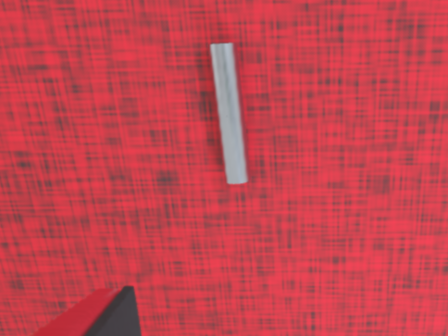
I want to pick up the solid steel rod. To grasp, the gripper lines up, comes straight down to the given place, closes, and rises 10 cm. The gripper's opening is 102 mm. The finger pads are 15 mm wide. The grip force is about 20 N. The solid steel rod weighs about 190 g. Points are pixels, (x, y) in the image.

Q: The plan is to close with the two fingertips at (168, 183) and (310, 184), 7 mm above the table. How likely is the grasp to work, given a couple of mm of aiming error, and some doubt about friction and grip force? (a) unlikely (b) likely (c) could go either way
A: b
